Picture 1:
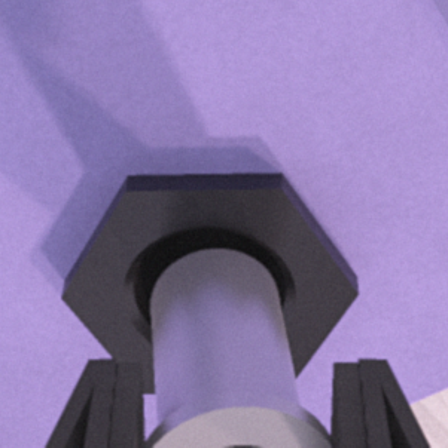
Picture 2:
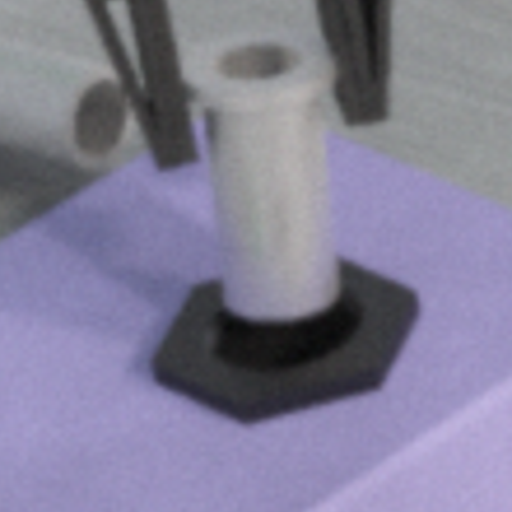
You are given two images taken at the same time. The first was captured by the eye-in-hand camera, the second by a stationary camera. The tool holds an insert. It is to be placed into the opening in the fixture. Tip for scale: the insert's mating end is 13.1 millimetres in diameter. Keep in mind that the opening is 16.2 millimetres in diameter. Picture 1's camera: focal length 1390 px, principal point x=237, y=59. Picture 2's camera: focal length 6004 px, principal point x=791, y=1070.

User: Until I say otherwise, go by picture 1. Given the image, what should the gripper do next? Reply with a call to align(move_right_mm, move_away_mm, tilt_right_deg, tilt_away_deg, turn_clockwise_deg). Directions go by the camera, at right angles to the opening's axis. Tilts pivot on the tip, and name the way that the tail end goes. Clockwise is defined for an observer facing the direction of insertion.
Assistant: align(-0.6, 1.6, -6, 6, 0)
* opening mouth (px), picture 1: x=209, y=296
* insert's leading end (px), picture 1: x=214, y=303
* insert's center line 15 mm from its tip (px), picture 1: x=226, y=394
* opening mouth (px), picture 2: x=283, y=325
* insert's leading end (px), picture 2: x=281, y=294
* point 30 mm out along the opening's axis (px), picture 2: x=232, y=97
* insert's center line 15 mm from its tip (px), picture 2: x=268, y=172
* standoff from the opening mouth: 3 mm
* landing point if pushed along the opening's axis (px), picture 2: x=287, y=317
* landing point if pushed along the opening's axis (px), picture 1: x=215, y=284
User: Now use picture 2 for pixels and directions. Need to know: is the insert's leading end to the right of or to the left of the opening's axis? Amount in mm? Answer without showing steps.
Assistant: right, 1 mm
